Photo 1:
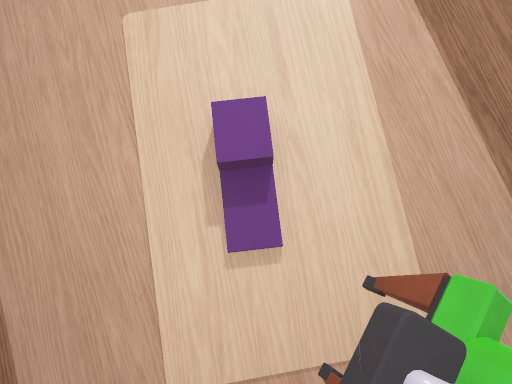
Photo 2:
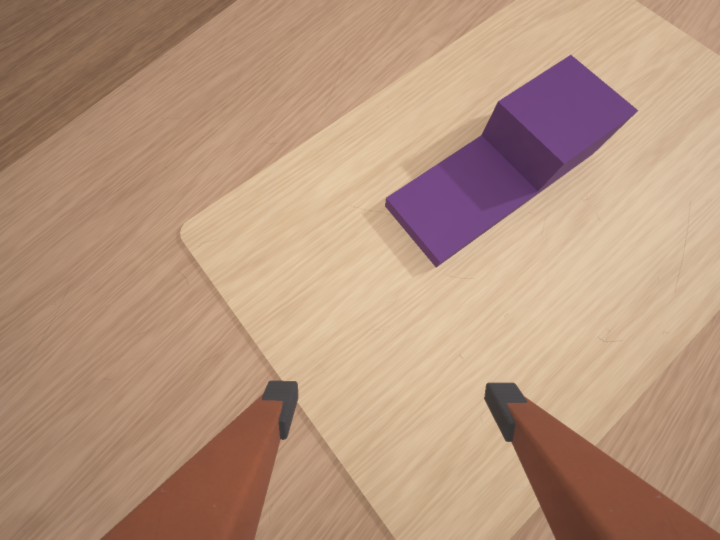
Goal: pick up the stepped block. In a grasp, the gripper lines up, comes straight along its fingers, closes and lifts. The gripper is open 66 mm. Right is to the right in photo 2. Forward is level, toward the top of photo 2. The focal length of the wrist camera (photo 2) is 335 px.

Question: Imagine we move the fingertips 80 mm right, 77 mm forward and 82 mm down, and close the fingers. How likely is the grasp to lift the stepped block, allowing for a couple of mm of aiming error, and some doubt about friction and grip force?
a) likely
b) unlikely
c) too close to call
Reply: b

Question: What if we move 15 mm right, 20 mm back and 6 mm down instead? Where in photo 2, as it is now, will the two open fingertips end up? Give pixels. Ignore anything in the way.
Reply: (342, 447) and (528, 449)

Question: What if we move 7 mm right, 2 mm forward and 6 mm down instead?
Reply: (320, 383) and (496, 385)

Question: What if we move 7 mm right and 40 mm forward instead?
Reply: (321, 280) and (491, 281)
